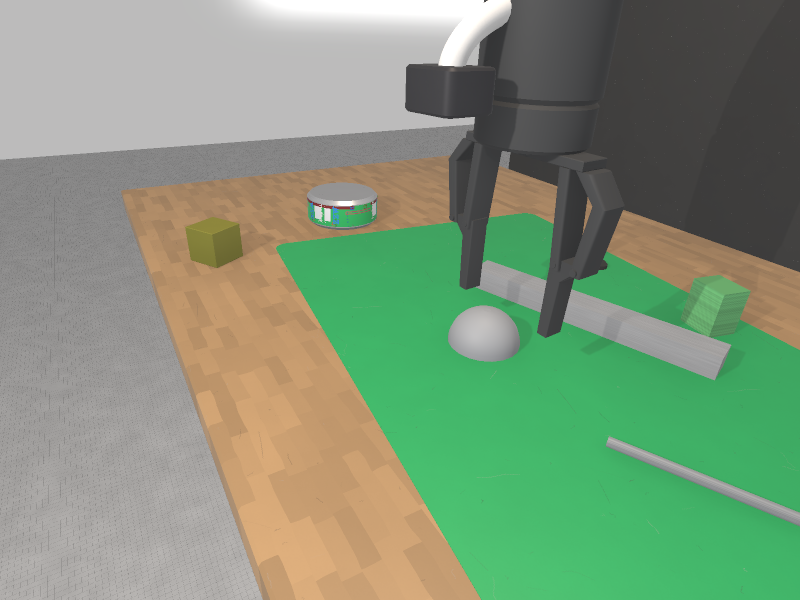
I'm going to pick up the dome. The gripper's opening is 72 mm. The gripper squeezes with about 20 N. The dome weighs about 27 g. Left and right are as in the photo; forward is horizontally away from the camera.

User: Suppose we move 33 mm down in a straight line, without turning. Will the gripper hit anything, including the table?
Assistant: Yes.
